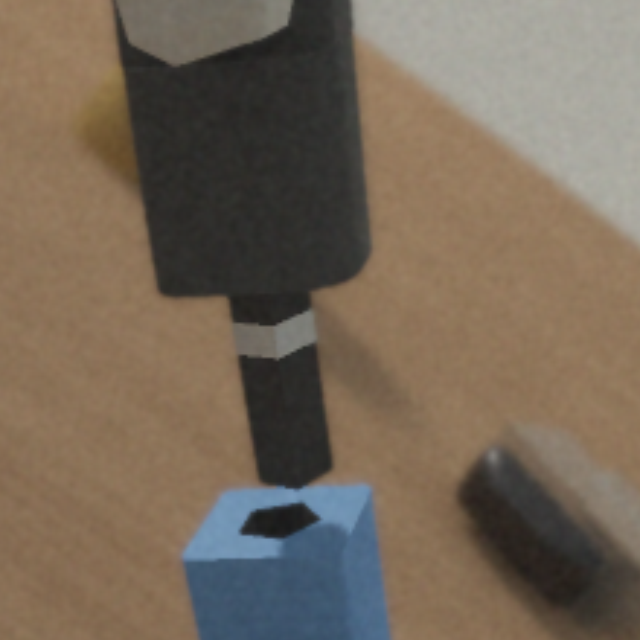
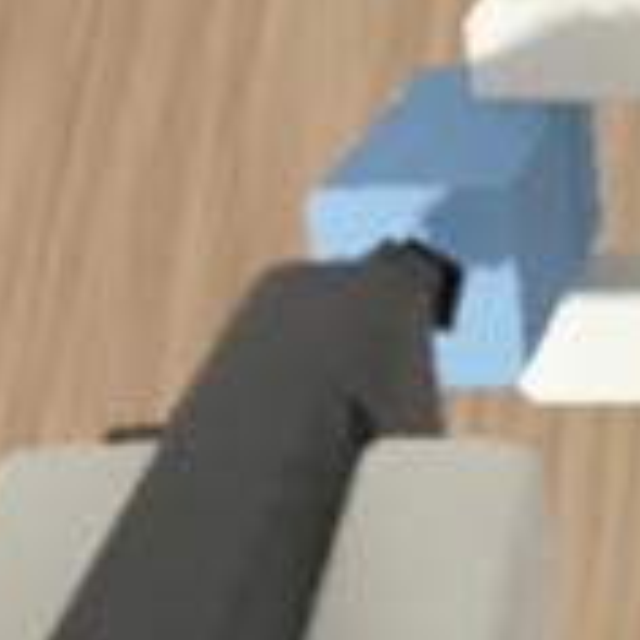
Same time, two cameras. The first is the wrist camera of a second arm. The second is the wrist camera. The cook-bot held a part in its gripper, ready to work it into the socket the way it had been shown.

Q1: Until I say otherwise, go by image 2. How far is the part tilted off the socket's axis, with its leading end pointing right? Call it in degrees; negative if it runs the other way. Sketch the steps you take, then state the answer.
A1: Leading end at [393, 282]
30 mm back along its center line: [274, 548]
If it were straight, that would be at [206, 558]
The difference has a component of 68.6 px right
At about 23.95 px/mm, that's 68.6 / 23.95 = 2.9 mm
Its tail end leans asin(2.9 / 30) = 6° that way, so its leading end points left
So: -6
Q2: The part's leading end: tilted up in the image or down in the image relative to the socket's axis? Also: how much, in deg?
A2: 1 degree down
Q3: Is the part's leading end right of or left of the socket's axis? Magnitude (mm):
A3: 0.2 mm left
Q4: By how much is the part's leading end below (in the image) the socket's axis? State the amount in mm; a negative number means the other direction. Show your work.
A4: Leading end at [393, 282], socket at [416, 288]
Gap along the axis ≈ 3.4 mm
Pushed straight in, it lands at [410, 258]
Its miss has a component of 29.8 px up in the image
Scale that way ≈ 18.27 px/mm
Offset = 29.8 / 18.27 = 1.6 mm
So: -1.6
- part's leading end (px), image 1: [295, 471]
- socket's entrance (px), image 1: [278, 520]
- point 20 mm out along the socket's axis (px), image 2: [308, 452]
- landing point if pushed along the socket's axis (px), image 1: [302, 519]
